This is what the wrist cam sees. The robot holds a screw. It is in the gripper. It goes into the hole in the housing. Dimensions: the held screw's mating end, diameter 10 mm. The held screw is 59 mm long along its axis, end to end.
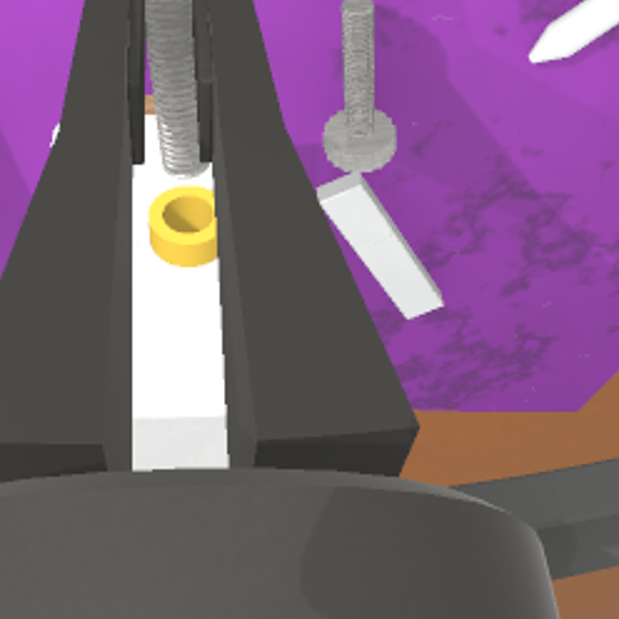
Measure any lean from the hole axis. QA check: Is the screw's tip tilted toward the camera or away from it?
The tip is tilted 3° toward the camera.
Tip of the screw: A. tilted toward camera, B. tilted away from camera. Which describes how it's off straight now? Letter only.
A
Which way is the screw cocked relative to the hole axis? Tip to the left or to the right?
right
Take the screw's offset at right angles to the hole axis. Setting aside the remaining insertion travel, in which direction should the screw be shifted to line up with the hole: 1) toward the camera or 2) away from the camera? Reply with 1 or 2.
2
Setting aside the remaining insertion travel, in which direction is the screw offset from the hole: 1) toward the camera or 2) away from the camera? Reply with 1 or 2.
1
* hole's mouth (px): [188, 214]
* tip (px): [186, 163]
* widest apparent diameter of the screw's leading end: 47 px
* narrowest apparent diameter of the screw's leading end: 31 px
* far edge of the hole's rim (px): [187, 195]
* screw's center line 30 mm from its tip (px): [173, 40]
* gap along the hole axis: 17.9 mm
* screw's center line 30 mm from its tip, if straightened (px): [182, 45]
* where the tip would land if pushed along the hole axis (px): [188, 222]
